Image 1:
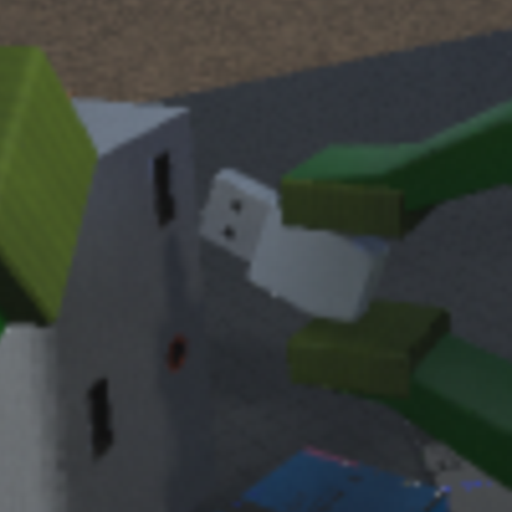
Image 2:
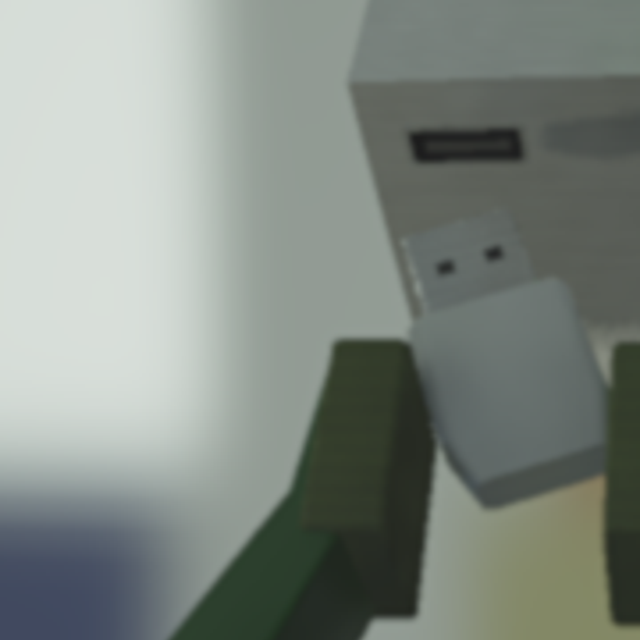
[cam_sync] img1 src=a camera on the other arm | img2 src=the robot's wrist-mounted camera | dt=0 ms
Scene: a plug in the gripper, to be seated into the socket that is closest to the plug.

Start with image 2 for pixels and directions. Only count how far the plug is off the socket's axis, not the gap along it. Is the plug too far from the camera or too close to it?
Too far from the camera, by 2.5 mm.
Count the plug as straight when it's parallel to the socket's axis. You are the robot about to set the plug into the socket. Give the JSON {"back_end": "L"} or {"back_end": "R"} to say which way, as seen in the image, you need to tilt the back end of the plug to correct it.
{"back_end": "L"}
